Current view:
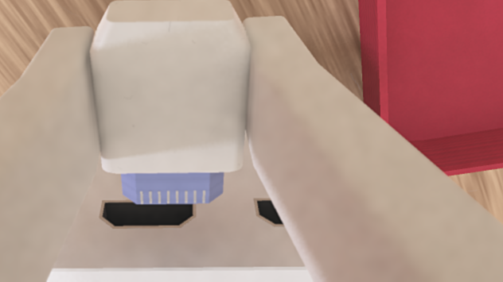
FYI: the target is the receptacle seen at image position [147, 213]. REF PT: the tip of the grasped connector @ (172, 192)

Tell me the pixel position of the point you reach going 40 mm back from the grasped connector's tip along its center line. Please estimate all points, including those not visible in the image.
(170, 29)
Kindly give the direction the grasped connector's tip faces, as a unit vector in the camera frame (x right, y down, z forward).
[0.01, 0.86, 0.50]
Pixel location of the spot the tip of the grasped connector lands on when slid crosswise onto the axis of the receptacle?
(143, 168)
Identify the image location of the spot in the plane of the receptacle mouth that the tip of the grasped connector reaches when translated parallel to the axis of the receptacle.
(175, 238)
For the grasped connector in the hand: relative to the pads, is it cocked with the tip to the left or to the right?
left
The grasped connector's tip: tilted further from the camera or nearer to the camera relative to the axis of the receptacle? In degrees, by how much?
0 deg
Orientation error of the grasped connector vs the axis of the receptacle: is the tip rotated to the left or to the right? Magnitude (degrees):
left, 1 deg
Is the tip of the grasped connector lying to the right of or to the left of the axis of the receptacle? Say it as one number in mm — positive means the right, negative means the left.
6.2
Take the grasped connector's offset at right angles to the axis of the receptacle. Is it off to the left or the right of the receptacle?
right
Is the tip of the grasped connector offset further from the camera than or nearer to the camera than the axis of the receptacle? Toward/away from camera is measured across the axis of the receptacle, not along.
nearer
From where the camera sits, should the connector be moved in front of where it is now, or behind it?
behind
